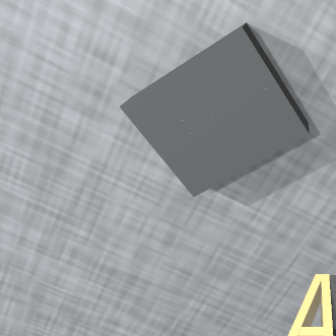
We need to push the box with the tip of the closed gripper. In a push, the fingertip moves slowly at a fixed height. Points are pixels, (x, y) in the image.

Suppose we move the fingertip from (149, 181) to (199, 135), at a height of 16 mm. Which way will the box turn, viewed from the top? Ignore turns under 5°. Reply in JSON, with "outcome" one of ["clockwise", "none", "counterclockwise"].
{"outcome": "none"}
